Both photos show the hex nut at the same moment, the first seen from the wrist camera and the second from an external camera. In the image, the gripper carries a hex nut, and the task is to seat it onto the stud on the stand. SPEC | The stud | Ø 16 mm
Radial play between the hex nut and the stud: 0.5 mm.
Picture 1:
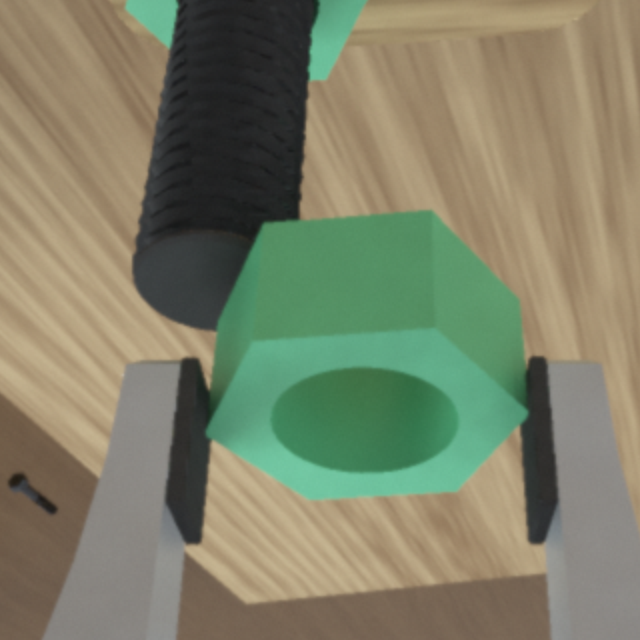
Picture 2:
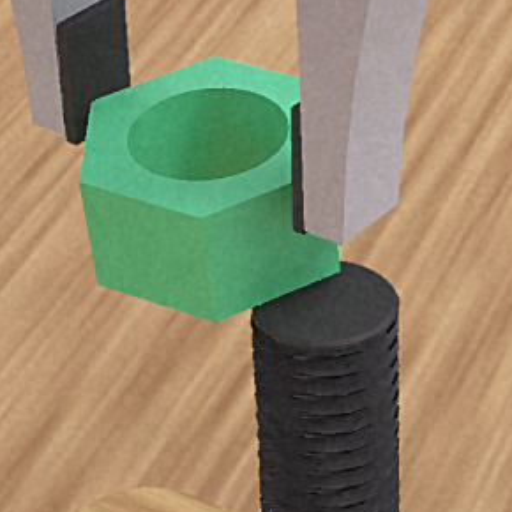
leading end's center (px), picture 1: (367, 308)
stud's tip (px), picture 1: (212, 289)
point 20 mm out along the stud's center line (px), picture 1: (190, 473)
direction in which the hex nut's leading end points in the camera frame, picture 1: [0.00, -0.81, 0.58]
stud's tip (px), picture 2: (324, 299)
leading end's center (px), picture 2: (221, 237)
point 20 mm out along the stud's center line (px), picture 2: (320, 133)
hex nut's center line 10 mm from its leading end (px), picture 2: (211, 161)
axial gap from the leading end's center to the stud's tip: 1.2 mm
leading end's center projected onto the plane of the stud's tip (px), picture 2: (222, 246)
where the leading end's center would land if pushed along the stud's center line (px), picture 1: (367, 298)
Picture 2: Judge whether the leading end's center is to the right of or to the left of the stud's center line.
left
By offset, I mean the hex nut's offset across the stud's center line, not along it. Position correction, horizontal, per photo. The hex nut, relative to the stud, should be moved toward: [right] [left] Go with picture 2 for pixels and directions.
Right
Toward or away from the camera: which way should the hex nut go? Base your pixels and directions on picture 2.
Toward the camera
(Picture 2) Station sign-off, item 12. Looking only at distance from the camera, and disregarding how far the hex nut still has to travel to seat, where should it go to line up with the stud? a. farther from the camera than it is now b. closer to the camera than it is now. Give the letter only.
b
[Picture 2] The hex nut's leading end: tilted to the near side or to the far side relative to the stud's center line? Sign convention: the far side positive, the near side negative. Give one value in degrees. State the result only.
3
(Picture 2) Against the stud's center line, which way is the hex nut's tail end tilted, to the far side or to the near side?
near side
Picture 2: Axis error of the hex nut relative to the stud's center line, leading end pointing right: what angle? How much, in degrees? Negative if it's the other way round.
3
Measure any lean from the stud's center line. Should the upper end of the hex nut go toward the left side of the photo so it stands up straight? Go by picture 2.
No
